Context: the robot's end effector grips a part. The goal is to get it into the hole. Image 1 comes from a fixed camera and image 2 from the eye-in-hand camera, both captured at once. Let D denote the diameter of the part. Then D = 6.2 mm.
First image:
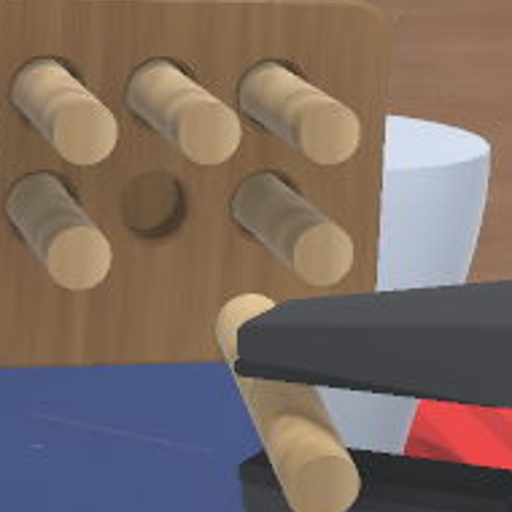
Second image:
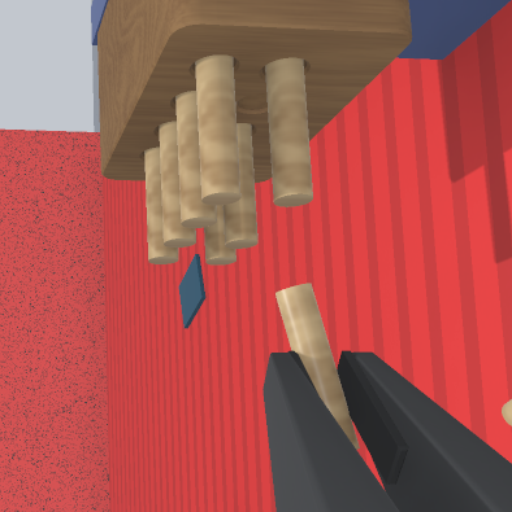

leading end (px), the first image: [247, 323]
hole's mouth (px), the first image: [155, 207]
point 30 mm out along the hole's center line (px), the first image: [219, 273]
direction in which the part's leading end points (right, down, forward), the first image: [-0.29, -0.31, 0.91]
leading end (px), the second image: [293, 288]
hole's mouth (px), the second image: [257, 103]
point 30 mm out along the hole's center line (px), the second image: [267, 262]
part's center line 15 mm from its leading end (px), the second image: [317, 372]
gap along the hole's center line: 0.035 m
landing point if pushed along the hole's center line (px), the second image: [280, 100]
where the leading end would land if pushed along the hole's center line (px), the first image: [169, 241]
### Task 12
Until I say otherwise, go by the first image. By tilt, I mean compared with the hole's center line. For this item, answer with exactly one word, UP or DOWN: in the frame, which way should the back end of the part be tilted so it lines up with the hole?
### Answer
UP
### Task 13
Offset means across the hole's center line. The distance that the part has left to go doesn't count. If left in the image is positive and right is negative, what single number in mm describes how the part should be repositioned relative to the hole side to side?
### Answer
+1 mm
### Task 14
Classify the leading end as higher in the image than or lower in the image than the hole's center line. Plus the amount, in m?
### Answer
0.004 m lower
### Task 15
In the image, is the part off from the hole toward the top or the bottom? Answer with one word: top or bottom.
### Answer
bottom
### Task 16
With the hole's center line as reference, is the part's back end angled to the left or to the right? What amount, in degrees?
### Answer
1.1° left
